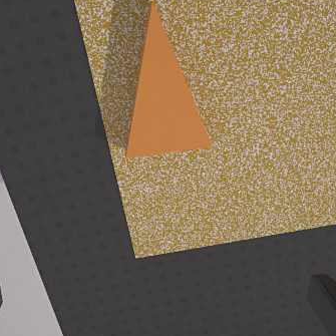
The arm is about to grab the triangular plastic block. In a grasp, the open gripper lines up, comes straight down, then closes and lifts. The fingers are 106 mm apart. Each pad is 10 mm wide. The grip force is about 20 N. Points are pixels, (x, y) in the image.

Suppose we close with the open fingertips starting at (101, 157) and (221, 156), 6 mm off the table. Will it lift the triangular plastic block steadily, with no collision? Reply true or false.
false
